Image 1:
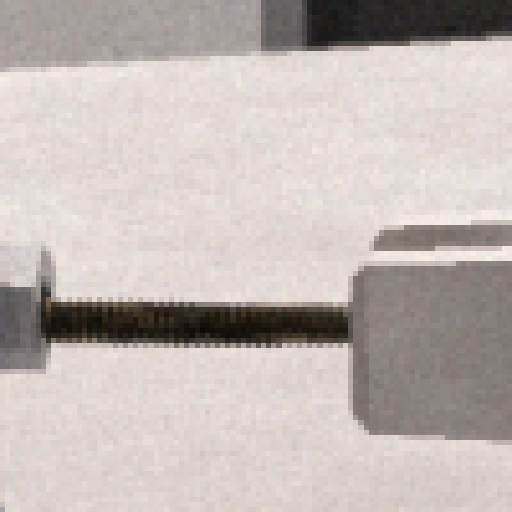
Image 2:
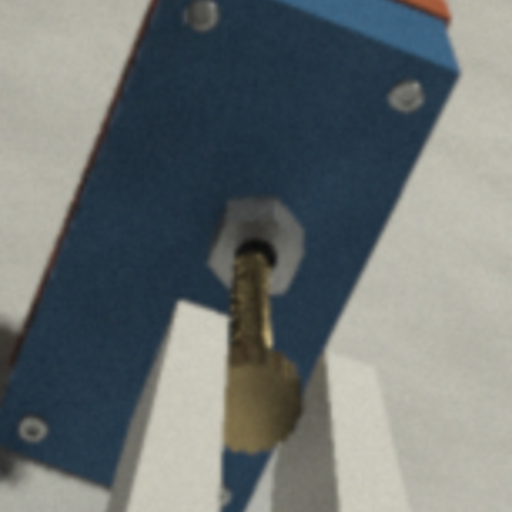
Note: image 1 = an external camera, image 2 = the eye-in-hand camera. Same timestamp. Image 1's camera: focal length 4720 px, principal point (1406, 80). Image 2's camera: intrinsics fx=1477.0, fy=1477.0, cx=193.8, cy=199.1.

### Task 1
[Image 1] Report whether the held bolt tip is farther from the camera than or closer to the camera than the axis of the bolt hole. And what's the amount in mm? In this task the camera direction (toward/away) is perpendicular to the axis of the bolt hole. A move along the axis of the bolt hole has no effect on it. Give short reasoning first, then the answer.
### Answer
Image 1: leading end at (47, 322), bolt hole at (45, 307)
Image 2: leading end at (250, 268), bolt hole at (255, 258)
Let g be the gap along the axis, d the offset away from image 1's camera, and s the offset downward in image 1
s ≈ 1.5 mm
In image 1 it looks 0.3 mm out along the axis: 0.98 g + 0.18 d = 0.3
In image 2 it looks -0.6 mm across the axis (right is positive): 0.86 d - 0.52 s = -0.6
Solving: g = 0.3 mm, d = 0.2 mm
Final answer: 0.2 mm farther
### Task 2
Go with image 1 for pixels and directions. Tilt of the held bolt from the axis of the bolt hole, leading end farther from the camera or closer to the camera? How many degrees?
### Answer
2 degrees closer
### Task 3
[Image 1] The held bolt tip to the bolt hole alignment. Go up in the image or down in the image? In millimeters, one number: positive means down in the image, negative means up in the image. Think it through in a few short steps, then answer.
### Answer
Leading end at (47, 322), bolt hole at (45, 307)
Gap along the axis ≈ 0.2 mm
Pushed straight in, it lands at (45, 322)
Its miss has a component of 15.4 px down in the image
Scale that way ≈ 10.09 px/mm
Offset = 15.4 / 10.09 = 1.5 mm
Final answer: -1.5
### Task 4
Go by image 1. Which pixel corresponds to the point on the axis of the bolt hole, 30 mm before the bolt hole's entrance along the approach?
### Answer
(352, 308)
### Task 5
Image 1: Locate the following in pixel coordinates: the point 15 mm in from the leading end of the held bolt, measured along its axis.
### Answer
(202, 324)
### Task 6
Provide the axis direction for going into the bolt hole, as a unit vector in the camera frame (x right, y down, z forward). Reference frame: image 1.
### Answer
[-1.00, -0.01, -0.10]
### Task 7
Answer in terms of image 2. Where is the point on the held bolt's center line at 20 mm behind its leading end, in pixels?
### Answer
(250, 342)
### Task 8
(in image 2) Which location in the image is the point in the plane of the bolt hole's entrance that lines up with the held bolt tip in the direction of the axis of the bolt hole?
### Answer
(250, 267)
